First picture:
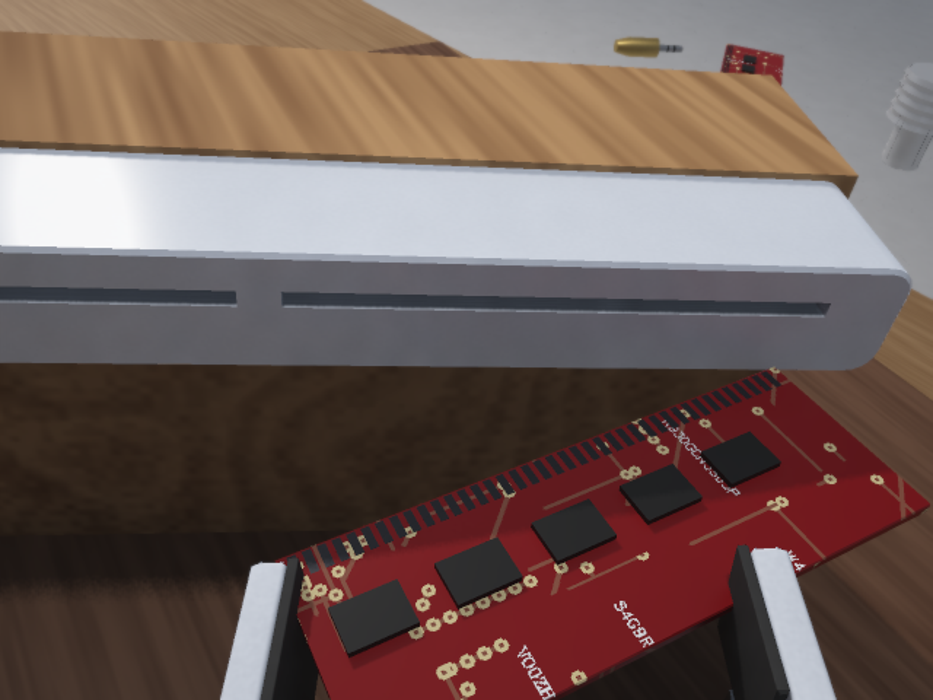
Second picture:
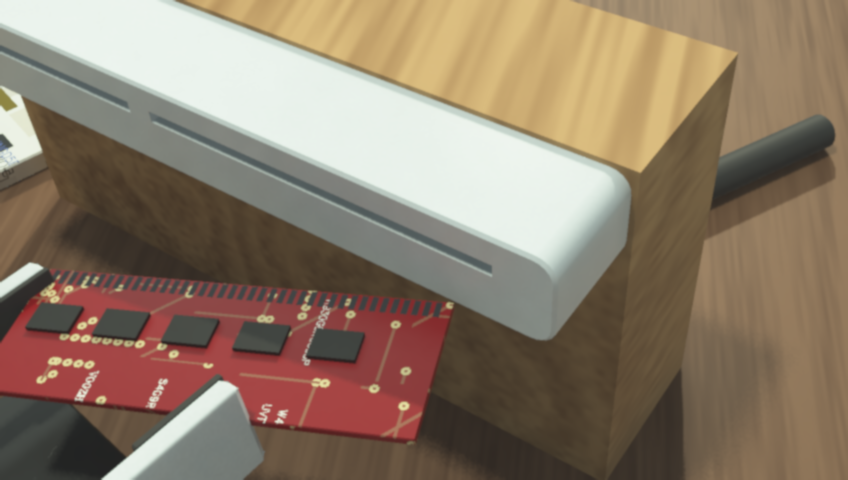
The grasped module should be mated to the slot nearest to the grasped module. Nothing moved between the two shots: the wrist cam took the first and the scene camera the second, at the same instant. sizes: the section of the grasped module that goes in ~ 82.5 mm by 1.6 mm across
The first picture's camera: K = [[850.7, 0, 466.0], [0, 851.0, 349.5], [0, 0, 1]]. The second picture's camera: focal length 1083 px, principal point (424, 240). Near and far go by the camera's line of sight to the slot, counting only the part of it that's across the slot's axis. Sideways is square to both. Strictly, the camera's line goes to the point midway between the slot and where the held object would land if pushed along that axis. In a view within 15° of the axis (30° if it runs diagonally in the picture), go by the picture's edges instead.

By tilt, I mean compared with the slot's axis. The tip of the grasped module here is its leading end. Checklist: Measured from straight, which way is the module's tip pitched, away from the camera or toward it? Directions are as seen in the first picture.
The tip is pitched 6° toward the camera.
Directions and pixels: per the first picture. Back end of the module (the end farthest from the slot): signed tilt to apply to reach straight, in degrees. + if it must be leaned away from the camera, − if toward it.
-6°
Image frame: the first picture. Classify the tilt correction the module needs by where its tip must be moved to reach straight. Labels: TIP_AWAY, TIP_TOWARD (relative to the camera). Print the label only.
TIP_AWAY
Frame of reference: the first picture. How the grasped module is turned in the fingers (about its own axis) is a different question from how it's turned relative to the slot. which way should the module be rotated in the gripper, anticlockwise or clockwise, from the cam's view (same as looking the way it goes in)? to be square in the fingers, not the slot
anticlockwise
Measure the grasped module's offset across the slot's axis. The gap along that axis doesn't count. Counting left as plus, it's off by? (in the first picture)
7.2 mm
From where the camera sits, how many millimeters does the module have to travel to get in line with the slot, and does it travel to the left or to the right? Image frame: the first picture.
7.2 mm, to the right
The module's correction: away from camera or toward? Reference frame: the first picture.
Toward the camera.
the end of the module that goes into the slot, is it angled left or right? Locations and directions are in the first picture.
left
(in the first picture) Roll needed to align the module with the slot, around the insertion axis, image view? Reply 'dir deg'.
cw 4
